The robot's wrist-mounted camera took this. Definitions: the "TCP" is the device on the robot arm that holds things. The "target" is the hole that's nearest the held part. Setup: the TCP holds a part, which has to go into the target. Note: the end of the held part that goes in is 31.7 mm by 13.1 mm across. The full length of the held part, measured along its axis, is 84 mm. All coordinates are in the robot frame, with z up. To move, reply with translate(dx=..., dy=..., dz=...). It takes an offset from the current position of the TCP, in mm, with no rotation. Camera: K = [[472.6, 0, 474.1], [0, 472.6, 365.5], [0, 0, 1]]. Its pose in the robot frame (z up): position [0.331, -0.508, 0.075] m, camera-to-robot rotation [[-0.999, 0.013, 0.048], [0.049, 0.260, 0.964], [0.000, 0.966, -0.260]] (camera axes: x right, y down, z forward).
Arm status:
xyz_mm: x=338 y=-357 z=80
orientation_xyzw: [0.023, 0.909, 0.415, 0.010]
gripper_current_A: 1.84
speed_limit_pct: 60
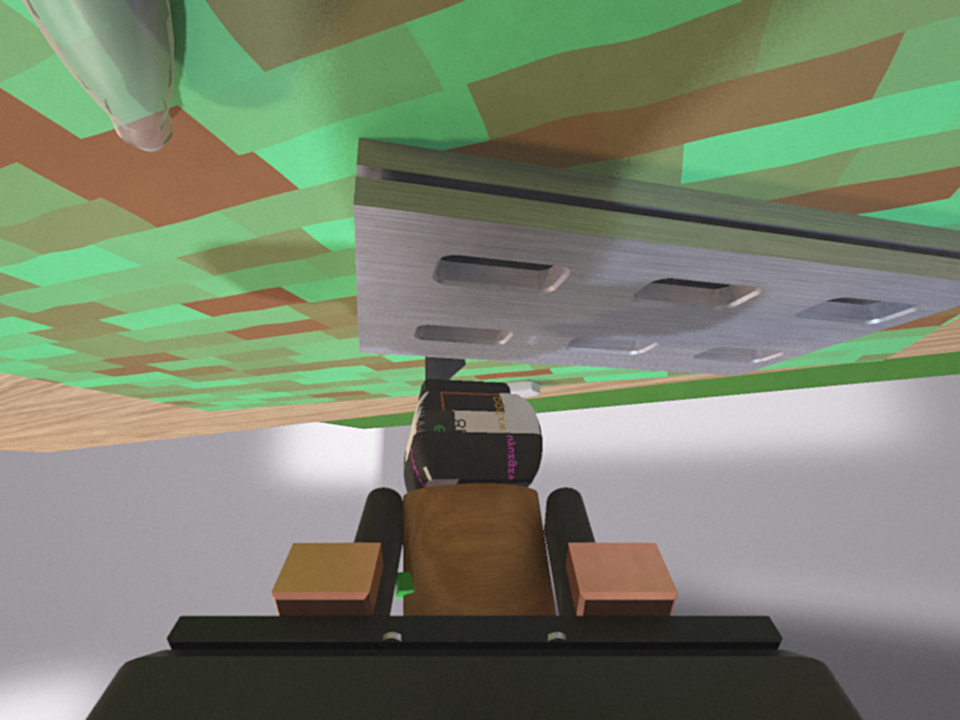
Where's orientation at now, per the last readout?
[0.023, 0.909, 0.415, 0.010]

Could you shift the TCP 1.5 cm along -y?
translate(dx=0, dy=-15, dz=0)

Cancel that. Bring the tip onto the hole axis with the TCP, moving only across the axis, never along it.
translate(dx=1, dy=5, dz=0)
